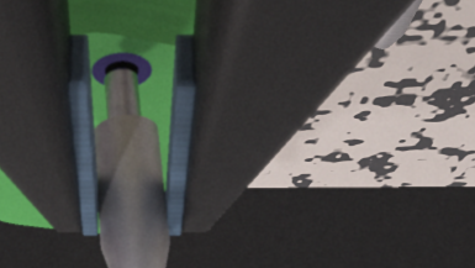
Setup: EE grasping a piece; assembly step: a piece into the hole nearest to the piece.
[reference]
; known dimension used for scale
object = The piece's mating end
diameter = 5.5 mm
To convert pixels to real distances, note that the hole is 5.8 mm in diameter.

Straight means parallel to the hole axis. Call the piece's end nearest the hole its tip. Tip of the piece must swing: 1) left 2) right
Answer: 2

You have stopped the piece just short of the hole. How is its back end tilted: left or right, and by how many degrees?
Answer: Right, 2.8°

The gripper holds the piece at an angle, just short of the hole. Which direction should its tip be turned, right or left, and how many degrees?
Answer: Right, 2.8 degrees

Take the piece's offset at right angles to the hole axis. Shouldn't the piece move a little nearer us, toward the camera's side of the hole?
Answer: No

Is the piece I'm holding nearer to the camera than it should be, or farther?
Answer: It's nearer than it should be.

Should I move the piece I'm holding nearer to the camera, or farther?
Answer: I should move it farther.
